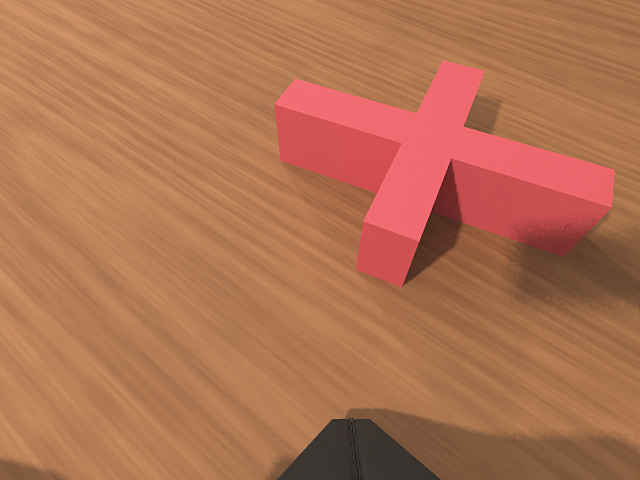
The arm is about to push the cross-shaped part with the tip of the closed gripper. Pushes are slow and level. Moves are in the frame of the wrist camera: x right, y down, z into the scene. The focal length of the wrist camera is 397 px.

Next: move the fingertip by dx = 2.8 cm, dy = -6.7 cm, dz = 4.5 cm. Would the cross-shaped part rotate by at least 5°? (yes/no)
no

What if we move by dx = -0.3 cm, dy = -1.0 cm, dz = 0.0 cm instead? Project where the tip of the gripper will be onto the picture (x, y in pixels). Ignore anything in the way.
[342, 391]

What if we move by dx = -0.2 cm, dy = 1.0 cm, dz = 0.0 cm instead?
[344, 455]
